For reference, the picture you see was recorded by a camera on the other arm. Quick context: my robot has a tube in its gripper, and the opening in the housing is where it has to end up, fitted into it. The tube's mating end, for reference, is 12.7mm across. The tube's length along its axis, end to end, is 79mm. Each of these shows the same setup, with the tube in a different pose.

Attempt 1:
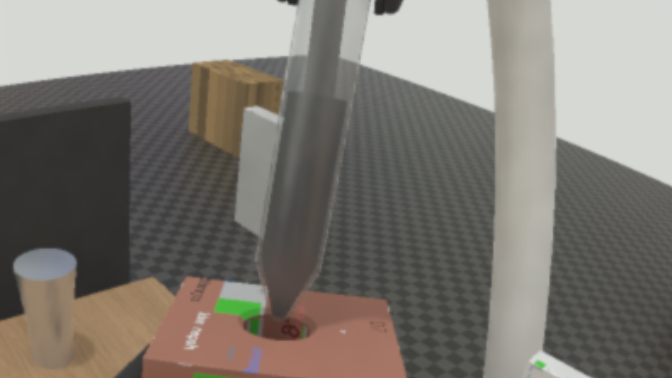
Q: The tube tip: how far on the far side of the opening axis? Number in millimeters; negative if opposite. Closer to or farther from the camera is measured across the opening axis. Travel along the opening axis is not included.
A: 1.6

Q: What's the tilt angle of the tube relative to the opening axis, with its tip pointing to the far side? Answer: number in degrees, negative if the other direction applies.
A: 0
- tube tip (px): [278, 318]
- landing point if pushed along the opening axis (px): [278, 319]

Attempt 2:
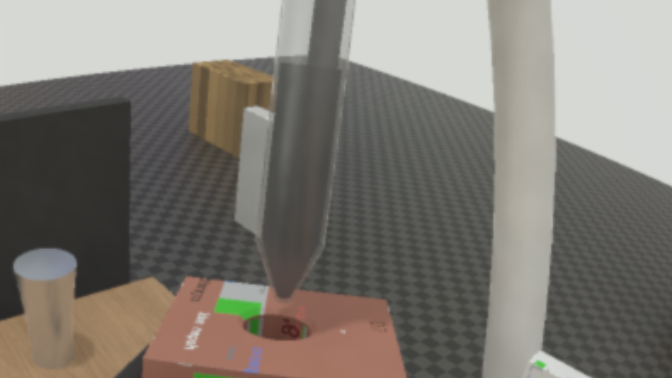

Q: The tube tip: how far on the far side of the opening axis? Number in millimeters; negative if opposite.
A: -1.6

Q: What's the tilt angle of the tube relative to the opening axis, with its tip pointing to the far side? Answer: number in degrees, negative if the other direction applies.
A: 0
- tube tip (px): [283, 299]
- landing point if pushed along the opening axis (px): [279, 326]

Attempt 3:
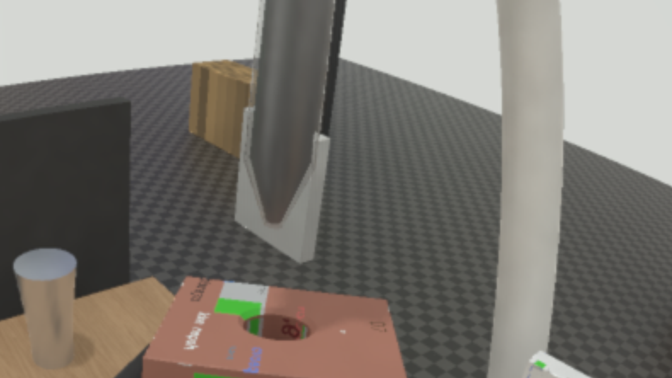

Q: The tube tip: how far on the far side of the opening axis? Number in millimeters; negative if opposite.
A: -3.9

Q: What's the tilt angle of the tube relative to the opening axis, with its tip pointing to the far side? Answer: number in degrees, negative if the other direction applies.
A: 0
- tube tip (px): [273, 226]
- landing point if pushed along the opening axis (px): [261, 329]

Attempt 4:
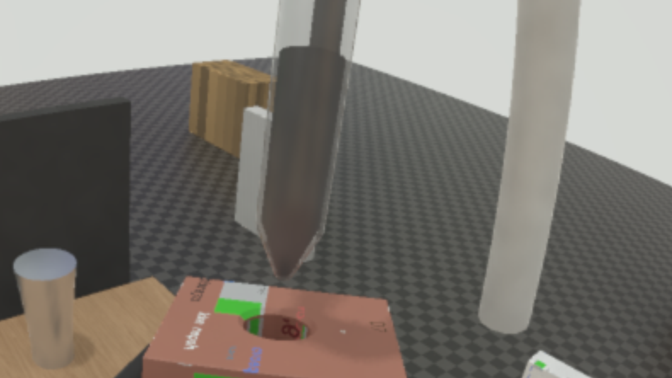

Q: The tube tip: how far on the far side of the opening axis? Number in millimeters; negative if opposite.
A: 1.6

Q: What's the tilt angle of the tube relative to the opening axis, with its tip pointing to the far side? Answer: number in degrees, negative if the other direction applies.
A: 16
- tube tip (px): [283, 276]
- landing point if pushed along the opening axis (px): [278, 319]

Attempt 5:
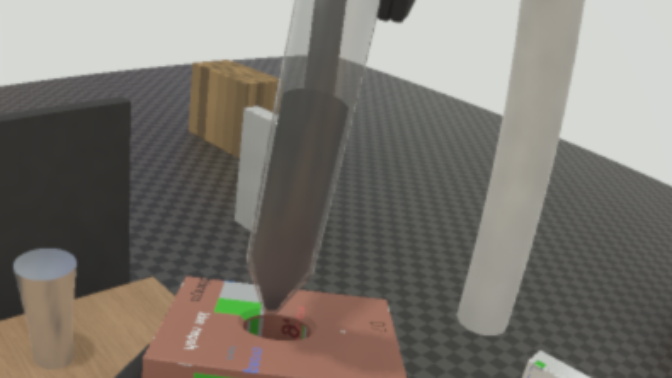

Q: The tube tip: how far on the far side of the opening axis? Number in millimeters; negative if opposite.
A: 0.6

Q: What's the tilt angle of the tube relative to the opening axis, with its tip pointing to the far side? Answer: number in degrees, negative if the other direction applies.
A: 18
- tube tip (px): [270, 309]
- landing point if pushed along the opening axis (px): [268, 320]

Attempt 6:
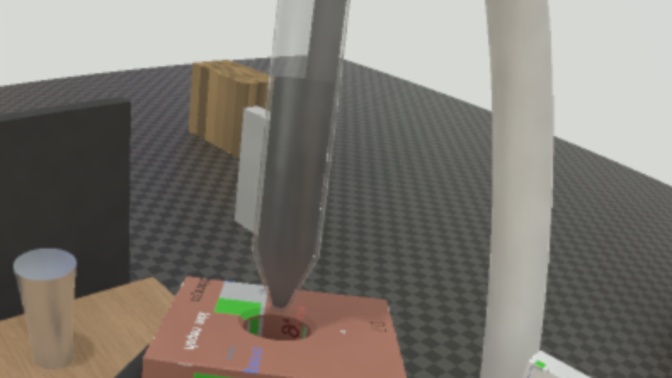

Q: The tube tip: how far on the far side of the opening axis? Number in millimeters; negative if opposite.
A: 0.0

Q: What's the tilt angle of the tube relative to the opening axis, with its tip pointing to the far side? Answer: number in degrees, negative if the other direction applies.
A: 0
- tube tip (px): [279, 308]
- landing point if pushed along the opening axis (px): [277, 323]

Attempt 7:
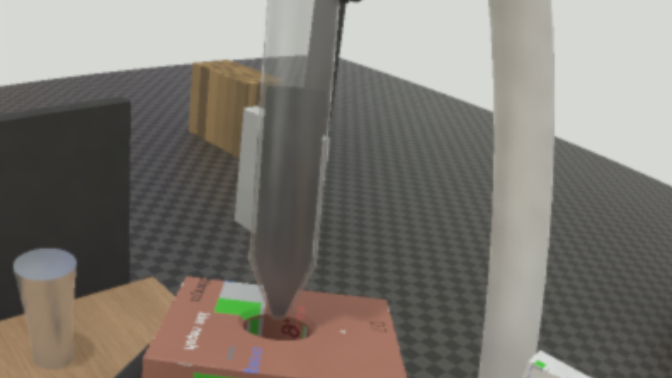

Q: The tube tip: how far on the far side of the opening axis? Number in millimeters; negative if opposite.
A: 0.0

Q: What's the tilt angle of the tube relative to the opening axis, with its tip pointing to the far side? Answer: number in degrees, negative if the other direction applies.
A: -1
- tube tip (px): [278, 317]
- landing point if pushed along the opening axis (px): [277, 323]

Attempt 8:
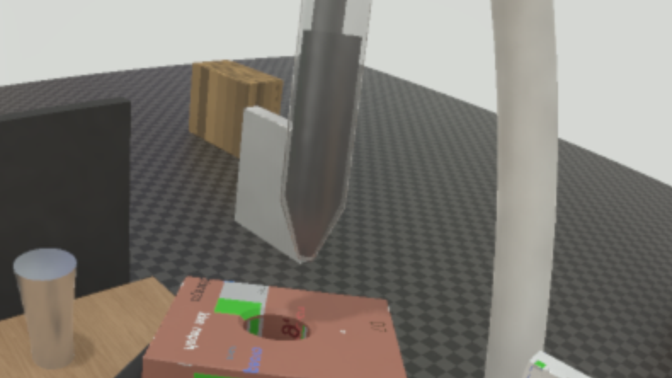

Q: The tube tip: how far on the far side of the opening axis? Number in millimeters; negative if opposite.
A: 5.5

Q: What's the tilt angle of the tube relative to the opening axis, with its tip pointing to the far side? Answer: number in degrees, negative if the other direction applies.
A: 2
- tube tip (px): [305, 258]
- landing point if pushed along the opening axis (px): [298, 314]
